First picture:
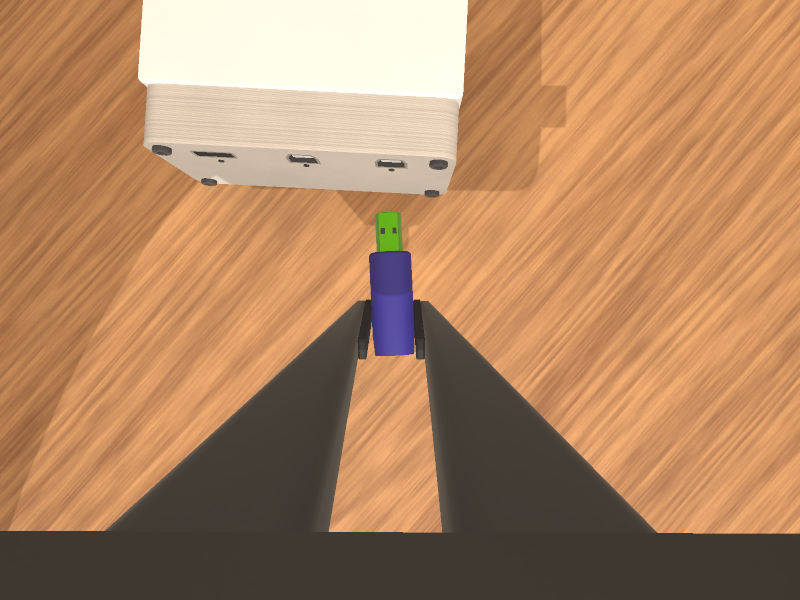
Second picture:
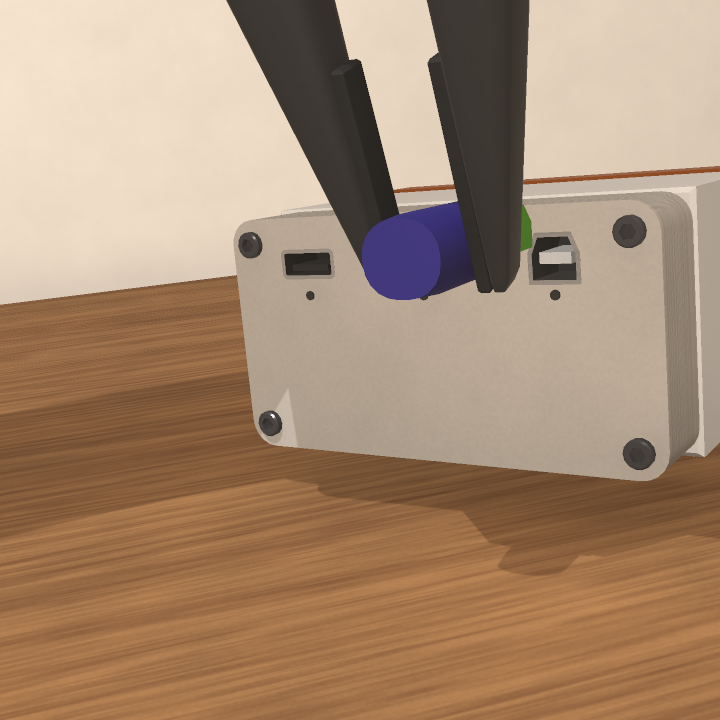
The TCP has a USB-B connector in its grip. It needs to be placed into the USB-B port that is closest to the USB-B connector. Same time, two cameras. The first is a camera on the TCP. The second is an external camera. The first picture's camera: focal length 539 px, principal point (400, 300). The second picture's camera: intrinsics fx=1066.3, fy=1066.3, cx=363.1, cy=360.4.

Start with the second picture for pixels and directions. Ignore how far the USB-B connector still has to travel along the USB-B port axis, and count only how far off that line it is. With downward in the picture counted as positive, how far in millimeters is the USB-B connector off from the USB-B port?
-8 mm
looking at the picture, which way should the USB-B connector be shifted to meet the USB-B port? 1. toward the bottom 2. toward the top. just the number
1
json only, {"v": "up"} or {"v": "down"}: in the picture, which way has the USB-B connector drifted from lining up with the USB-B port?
{"v": "up"}
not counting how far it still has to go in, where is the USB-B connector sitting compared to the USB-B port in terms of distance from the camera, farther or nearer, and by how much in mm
nearer, 2 mm
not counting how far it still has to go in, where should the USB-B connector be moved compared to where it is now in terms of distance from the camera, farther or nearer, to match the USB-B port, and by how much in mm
farther, 2 mm
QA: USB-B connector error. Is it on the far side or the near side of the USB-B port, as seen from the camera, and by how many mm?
Near side, 2 mm
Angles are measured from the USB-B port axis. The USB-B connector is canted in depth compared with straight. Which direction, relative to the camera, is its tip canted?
Away from the camera
